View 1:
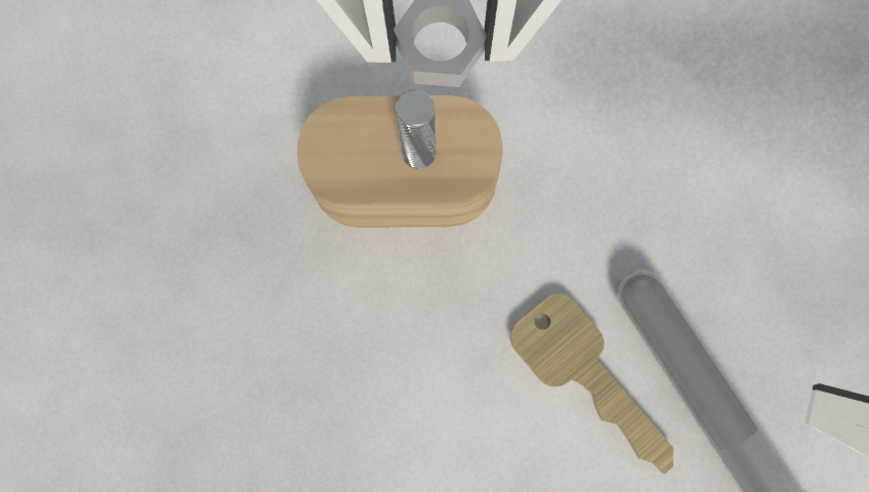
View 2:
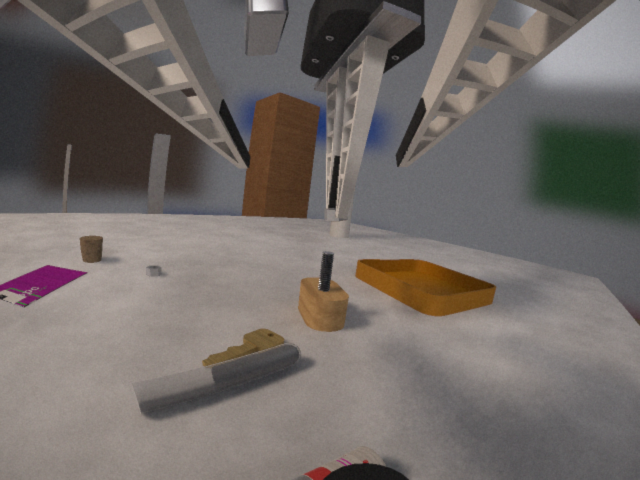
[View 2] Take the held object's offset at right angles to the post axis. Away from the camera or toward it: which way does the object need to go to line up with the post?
away
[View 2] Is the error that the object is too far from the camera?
No
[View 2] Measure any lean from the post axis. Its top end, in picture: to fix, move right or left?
right
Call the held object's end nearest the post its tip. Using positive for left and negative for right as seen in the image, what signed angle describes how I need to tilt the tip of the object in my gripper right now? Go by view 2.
8°
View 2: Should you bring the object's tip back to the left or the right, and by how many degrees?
The left, 8°
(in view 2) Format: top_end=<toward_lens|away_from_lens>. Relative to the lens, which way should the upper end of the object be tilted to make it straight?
top_end=away_from_lens
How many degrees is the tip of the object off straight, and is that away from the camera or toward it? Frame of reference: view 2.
4°, away from the camera
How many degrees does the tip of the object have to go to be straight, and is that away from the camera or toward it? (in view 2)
4°, toward the camera
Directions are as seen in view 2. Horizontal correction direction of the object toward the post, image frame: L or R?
L
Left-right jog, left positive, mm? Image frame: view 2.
2.3 mm
